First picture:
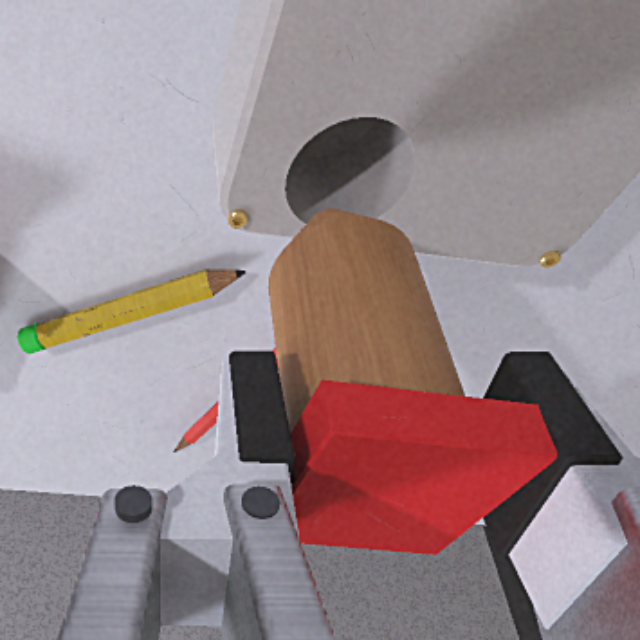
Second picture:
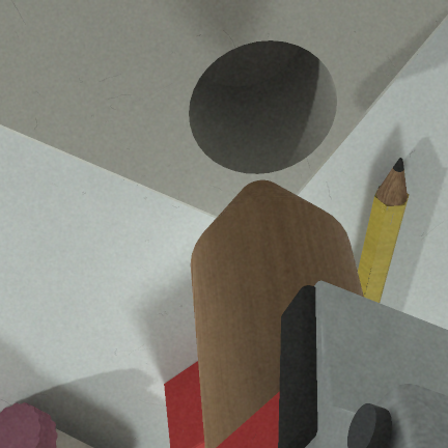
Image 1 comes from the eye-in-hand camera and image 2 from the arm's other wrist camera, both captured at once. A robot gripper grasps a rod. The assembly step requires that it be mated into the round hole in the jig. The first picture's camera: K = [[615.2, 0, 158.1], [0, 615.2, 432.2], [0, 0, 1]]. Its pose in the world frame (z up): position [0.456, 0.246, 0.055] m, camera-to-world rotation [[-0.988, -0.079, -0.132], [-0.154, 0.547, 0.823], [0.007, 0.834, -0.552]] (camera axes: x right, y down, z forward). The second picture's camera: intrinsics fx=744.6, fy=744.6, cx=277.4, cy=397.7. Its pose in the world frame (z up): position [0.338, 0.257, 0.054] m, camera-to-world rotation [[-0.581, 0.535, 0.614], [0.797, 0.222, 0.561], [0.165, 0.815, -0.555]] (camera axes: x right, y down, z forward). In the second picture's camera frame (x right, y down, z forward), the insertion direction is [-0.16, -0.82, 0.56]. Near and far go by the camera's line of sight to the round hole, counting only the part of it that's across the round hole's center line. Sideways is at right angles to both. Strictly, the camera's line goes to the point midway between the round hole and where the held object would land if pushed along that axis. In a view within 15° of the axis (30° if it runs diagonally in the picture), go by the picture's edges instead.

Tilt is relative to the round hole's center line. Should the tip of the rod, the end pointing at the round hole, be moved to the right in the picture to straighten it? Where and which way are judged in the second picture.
No

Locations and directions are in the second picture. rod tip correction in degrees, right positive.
-2

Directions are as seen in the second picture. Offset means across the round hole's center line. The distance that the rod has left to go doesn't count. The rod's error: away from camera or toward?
Away from the camera.

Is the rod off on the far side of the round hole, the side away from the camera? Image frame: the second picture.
Yes
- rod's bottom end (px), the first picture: [327, 225]
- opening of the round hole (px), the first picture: [349, 178]
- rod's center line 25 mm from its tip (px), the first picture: [346, 305]
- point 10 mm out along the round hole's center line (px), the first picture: [357, 206]
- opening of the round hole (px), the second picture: [263, 112]
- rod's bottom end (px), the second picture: [260, 197]
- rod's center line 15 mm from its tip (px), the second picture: [270, 254]
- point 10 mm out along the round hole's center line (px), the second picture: [272, 144]
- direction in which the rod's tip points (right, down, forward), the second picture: [-0.12, -0.82, 0.56]
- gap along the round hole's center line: 16.4 mm
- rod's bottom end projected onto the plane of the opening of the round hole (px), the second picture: [248, 143]
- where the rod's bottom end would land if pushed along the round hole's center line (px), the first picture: [316, 179]
